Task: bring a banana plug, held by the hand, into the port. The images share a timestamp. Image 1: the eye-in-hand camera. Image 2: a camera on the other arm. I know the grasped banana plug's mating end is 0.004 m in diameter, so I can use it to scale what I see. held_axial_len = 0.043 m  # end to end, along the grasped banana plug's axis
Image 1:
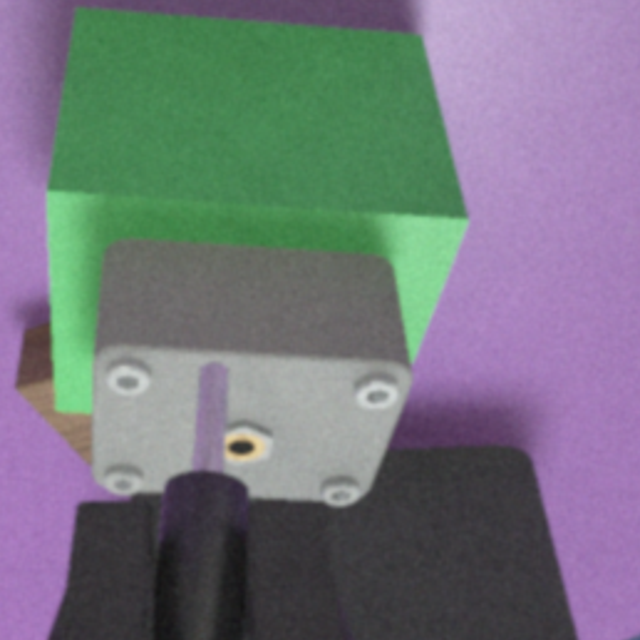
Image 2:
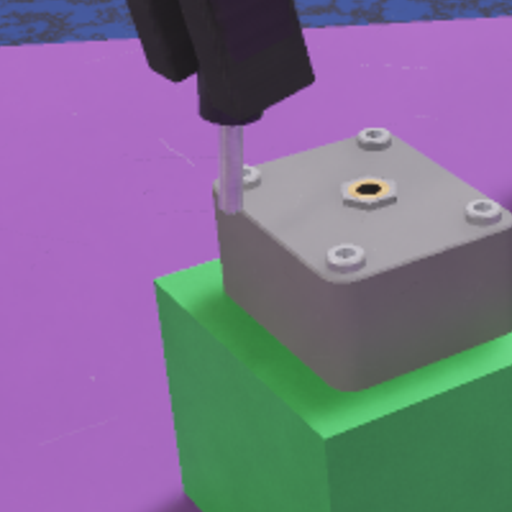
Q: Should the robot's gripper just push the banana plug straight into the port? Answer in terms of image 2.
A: Not yet. Swing the banana plug's back end 5 deg to the left, pivoting on its tip. Move the banana plug 24.0 mm to the right and 20.4 mm further from the camera. Then slide it straight in.
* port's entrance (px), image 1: [241, 447]
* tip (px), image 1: [214, 367]
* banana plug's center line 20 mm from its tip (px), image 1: [205, 505]
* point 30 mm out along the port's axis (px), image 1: [246, 624]
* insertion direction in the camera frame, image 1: [0.01, -0.76, 0.65]
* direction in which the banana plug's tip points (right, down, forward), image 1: [0.06, -0.80, 0.59]
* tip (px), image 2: [231, 209]
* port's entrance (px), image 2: [368, 189]
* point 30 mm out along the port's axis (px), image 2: [359, 36]
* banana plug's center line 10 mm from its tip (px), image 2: [230, 156]
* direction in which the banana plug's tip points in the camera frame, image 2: [-0.12, 0.85, 0.51]
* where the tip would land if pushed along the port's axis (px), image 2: [236, 253]
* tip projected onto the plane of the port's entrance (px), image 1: [214, 319]
